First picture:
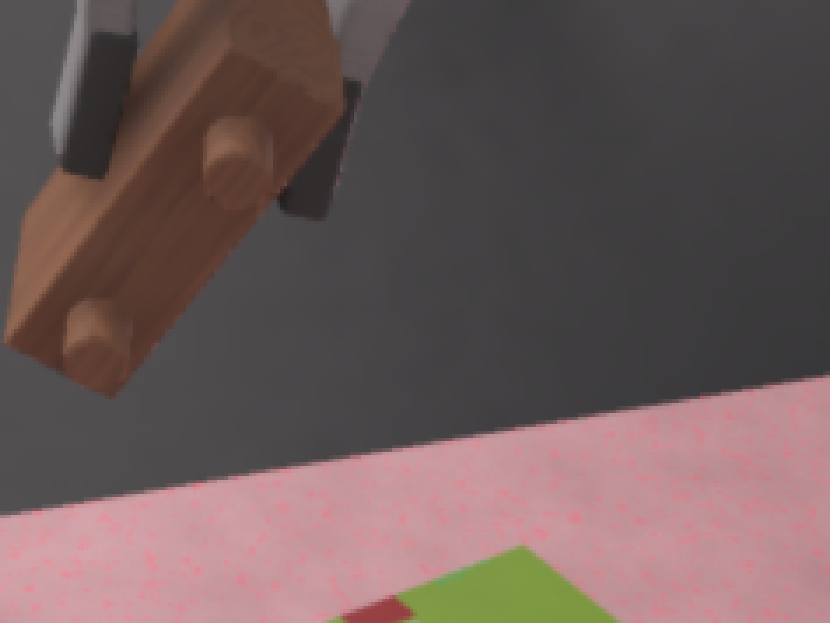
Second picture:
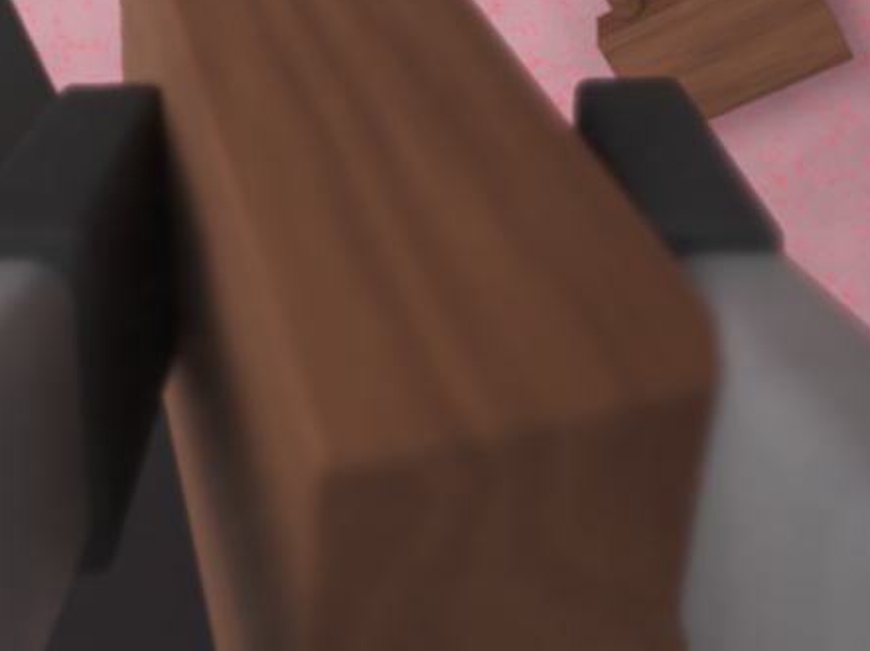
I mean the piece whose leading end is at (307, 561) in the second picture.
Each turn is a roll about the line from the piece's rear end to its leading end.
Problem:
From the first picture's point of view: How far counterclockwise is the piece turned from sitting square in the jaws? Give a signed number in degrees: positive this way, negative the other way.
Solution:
-18.0
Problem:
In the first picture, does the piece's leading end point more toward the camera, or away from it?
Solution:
Toward
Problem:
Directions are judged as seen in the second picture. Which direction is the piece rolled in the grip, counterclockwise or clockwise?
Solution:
Counterclockwise
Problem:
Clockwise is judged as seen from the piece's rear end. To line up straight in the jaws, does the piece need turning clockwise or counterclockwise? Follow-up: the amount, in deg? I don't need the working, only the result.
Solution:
18.0° clockwise
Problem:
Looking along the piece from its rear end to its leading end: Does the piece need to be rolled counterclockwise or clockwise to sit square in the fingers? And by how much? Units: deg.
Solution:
18.0° clockwise
